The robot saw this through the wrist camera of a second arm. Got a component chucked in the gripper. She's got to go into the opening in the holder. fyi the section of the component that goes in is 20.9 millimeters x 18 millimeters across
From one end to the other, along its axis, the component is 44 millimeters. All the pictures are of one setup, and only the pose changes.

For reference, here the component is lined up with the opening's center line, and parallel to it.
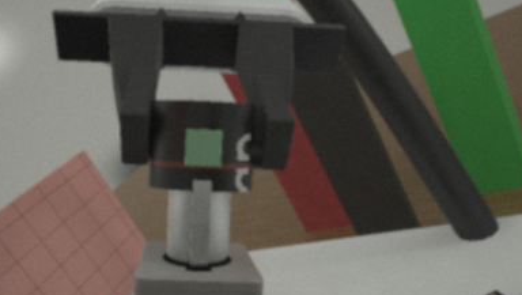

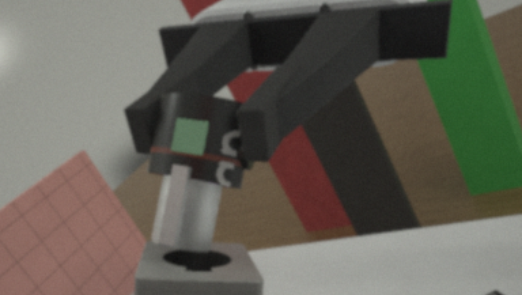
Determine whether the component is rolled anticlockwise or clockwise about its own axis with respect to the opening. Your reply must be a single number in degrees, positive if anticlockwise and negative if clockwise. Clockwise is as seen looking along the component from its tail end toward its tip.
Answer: -22
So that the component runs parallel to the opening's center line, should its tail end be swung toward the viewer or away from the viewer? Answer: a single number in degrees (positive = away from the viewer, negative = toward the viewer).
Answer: -8
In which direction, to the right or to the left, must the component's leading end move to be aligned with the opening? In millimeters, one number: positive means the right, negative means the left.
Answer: 5
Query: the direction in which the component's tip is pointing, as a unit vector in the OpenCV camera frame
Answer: [-0.19, 0.98, -0.04]
